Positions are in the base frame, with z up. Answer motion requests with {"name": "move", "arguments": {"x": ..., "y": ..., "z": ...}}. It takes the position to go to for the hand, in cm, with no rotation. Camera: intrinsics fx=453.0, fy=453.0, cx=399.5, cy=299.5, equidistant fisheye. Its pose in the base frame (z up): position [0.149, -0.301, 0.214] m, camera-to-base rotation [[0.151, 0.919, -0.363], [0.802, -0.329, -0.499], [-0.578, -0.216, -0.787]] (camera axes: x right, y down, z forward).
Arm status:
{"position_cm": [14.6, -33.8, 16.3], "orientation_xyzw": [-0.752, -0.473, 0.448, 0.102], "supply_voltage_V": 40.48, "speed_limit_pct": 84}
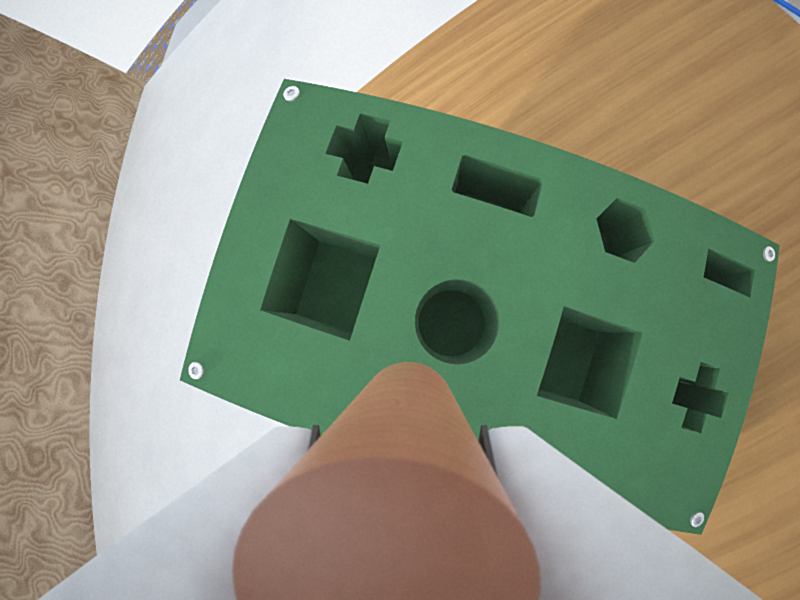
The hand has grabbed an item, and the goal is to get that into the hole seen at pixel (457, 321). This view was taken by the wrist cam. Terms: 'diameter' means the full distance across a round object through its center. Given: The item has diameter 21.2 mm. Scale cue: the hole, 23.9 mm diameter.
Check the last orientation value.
[-0.752, -0.473, 0.448, 0.102]
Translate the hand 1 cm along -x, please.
{"name": "move", "arguments": {"x": 13.6, "y": -33.8, "z": 16.3}}
